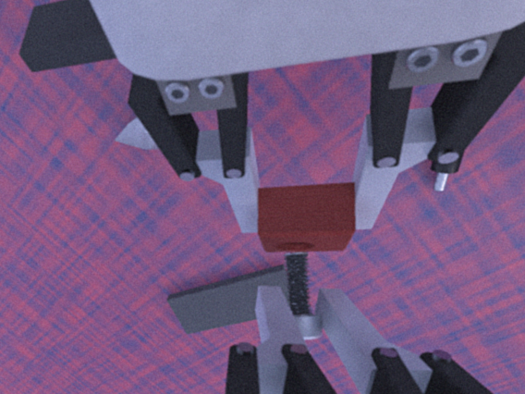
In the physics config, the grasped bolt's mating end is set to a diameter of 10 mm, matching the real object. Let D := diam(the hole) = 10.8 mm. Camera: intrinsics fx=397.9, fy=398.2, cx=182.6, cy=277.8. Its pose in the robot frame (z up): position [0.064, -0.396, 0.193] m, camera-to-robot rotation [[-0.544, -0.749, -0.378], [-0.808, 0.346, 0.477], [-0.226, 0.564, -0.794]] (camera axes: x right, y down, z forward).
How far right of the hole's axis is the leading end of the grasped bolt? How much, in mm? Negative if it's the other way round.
0.4

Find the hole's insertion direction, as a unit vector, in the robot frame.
[0.67, -0.31, -0.67]

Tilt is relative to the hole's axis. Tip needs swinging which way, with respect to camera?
Away from the camera.

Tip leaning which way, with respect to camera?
Toward the camera.

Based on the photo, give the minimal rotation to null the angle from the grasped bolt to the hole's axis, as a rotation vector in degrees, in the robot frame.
[0, 7, -3]

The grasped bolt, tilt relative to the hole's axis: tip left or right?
Left

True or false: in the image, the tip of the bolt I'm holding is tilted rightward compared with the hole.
False

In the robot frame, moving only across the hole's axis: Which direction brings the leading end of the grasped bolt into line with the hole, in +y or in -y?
+y
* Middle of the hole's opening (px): (294, 246)
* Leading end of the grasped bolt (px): (295, 253)
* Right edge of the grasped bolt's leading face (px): (308, 252)
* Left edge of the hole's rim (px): (280, 246)
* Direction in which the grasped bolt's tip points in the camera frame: [-0.06, -1.00, 0.04]
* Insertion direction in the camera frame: [0.04, -0.99, 0.13]
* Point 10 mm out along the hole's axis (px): (294, 271)
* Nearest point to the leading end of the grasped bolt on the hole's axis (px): (294, 253)
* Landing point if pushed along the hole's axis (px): (295, 245)
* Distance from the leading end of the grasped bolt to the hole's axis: 1.5 mm
